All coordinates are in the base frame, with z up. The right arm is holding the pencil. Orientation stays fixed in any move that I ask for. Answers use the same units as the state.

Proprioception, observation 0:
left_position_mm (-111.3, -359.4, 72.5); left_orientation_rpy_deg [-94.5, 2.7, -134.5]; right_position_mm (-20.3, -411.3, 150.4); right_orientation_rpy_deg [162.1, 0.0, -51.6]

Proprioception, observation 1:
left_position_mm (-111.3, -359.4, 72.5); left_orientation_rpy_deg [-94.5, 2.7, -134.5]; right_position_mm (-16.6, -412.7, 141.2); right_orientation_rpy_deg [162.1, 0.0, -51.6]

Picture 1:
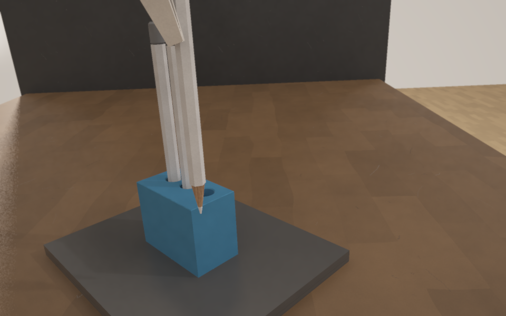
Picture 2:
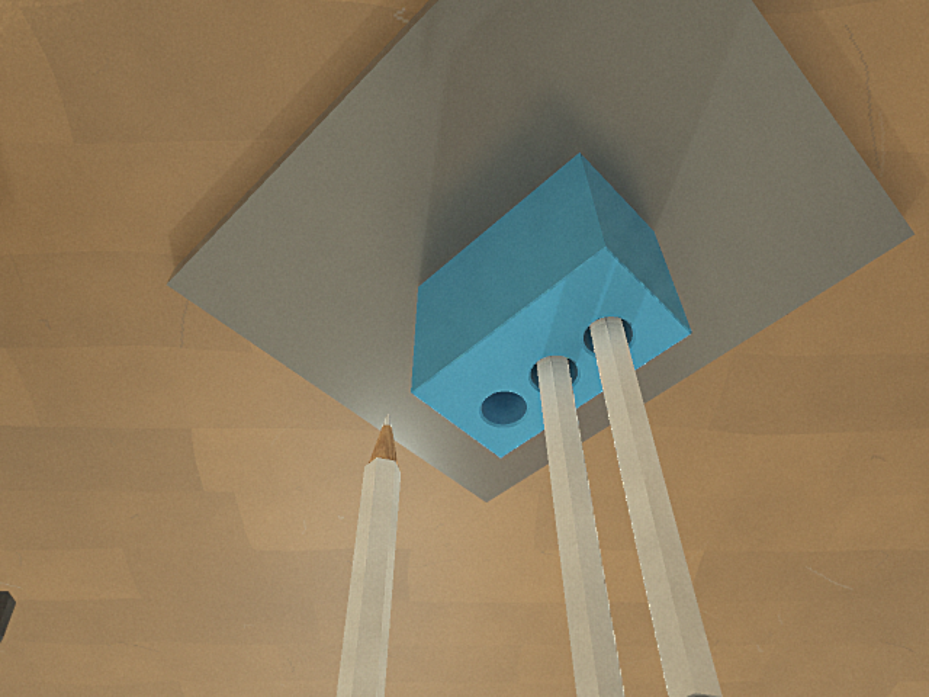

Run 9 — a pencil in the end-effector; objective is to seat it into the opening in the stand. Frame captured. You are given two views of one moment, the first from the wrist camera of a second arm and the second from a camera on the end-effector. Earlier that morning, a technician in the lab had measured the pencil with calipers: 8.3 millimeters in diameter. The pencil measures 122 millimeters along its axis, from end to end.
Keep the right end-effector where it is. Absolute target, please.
(-16.6, -412.7, 141.2)
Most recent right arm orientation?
[162.1, 0.0, -51.6]
